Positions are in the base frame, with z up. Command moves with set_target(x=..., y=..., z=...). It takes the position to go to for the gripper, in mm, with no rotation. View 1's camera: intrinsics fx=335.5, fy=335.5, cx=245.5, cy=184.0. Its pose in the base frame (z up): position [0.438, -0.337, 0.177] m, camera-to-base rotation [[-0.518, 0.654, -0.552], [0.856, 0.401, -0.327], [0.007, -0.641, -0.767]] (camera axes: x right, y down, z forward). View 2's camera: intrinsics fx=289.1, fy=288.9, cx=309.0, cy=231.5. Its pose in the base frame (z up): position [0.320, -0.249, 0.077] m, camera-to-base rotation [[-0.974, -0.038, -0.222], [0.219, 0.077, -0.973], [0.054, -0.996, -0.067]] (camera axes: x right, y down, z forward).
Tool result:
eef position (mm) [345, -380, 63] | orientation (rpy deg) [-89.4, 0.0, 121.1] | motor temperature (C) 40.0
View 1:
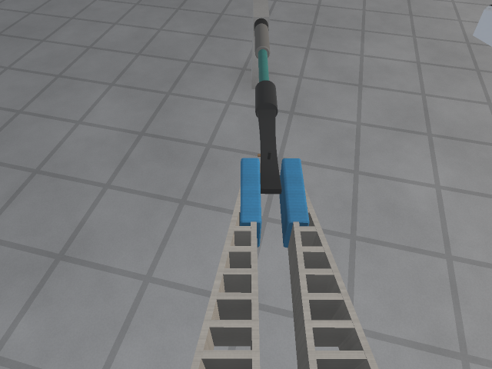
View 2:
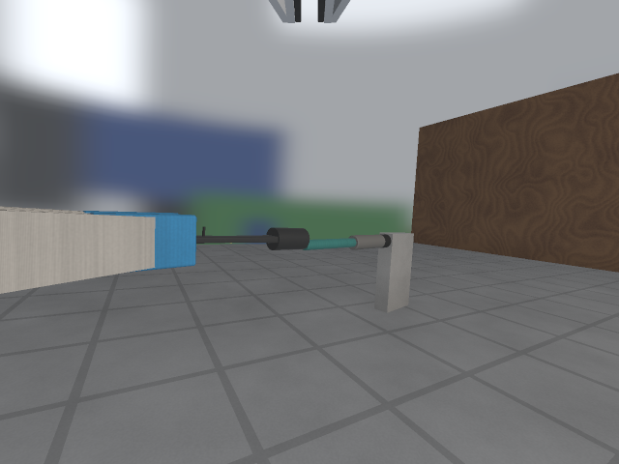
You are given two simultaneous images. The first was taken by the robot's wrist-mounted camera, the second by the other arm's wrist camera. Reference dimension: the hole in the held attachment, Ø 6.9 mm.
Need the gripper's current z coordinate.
63 mm

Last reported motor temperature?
40.0 C

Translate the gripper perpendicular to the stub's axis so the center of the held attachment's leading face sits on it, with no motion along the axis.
set_target(x=345, y=-380, z=59)
